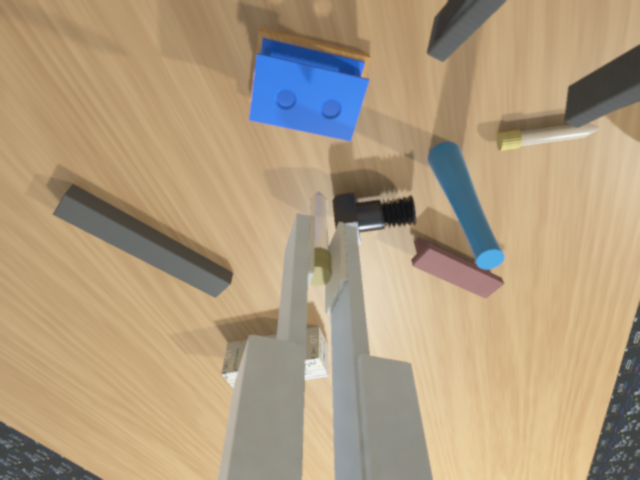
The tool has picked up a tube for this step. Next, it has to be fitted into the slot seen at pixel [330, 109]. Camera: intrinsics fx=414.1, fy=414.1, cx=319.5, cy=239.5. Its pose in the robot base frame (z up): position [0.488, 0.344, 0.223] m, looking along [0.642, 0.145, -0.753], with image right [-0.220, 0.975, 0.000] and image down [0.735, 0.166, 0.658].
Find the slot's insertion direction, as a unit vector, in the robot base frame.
[0.00, 0.00, -1.00]

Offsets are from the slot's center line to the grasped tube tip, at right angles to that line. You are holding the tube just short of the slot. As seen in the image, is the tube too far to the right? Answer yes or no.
No

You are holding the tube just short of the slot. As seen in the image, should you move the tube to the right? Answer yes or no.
Yes

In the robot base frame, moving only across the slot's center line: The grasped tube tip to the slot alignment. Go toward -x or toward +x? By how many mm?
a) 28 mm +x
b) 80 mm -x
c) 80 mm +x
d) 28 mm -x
d

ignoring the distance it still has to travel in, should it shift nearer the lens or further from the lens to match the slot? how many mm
nearer the lens, 27 mm

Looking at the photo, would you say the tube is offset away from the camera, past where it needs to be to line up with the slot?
Yes
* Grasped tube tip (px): (318, 193)
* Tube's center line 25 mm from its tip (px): (318, 226)
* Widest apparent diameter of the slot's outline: 18 px
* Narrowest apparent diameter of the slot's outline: 17 px
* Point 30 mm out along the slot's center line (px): (332, 138)
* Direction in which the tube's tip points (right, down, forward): [0.00, -0.66, 0.75]
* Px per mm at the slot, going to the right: 2.1
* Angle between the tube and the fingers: 0°
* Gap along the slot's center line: 32 mm
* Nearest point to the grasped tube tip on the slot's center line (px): (332, 140)
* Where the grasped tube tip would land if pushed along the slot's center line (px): (318, 158)
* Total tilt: 0°
